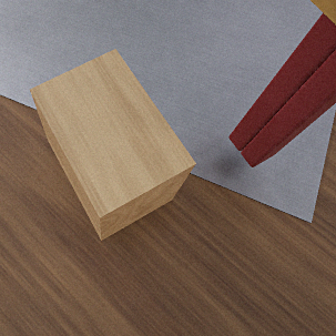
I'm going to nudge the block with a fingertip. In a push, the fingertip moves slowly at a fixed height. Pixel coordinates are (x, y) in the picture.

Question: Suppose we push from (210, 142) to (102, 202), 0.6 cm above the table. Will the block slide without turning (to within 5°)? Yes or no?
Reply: No

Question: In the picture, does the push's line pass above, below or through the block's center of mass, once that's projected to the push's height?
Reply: Below it

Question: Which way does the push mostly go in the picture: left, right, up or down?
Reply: left
